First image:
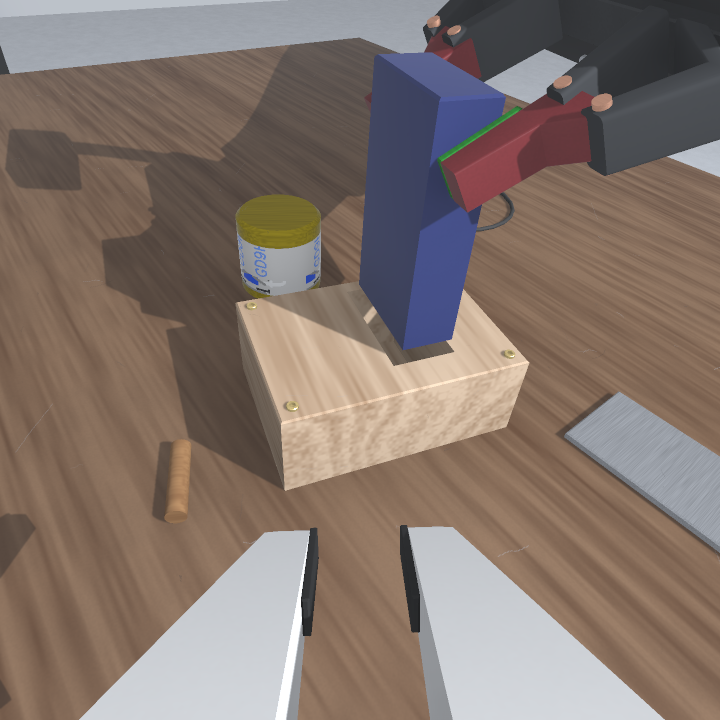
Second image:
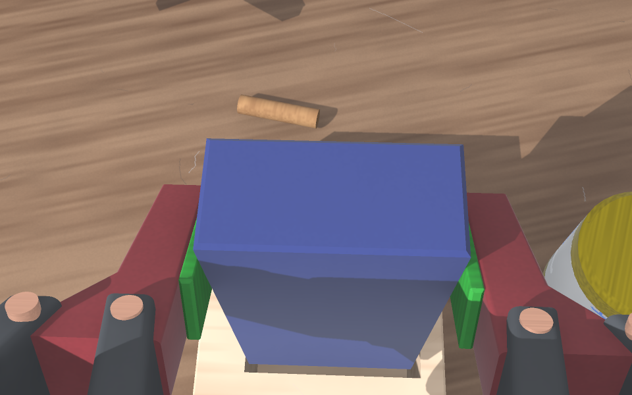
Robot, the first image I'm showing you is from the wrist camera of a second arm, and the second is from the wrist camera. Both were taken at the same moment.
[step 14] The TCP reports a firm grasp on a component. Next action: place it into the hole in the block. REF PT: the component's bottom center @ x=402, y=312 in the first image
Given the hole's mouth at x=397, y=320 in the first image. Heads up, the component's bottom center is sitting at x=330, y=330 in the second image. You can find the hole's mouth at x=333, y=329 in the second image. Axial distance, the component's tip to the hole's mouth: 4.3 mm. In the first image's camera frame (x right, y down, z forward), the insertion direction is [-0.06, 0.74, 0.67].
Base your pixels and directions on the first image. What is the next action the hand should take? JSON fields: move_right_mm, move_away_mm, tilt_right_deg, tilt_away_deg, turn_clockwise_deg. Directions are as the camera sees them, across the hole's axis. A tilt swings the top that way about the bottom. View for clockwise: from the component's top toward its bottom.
{"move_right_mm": -1.5, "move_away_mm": 0.1, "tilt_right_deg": 0, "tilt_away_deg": 0, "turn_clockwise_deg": 0}

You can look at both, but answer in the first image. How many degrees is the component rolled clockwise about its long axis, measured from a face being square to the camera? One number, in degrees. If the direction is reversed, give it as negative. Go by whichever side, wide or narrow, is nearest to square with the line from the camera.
-30
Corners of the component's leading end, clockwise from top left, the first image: x=361, y=286, x=401, y=279, x=448, y=340, x=403, y=350
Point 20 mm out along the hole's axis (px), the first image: x=403, y=277
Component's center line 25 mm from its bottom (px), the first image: x=410, y=256
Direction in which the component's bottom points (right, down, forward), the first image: [-0.06, 0.74, 0.67]
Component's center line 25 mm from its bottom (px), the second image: x=331, y=303
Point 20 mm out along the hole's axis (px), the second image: x=334, y=309
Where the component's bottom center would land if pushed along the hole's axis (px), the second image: x=330, y=334
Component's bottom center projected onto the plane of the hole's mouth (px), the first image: x=401, y=320

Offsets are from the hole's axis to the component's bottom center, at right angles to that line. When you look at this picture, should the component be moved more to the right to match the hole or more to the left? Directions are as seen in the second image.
right

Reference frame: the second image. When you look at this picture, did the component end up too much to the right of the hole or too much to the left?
left
